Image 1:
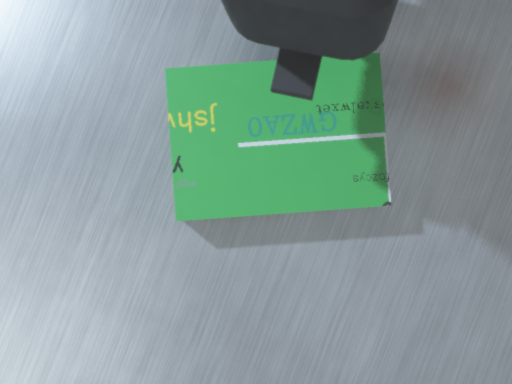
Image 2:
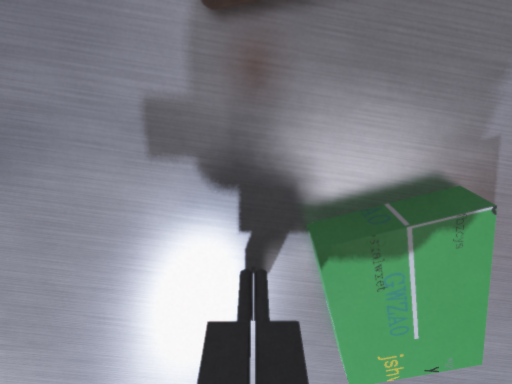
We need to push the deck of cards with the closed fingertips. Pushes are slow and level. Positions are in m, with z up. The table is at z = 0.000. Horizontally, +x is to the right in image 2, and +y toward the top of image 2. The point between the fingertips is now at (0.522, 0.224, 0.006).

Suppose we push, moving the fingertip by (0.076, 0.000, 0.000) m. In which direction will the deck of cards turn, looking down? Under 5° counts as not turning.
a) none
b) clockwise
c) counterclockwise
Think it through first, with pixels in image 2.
The push goes from (253, 278) to (406, 277).
In image 2, it goes mostly right.
The center of mass is at (398, 297). Projected to the push's height, it's at (394, 291).
The push's line passes above the center of mass.
Pushing right, above the center of mass, turns it clockwise.
Answer: b
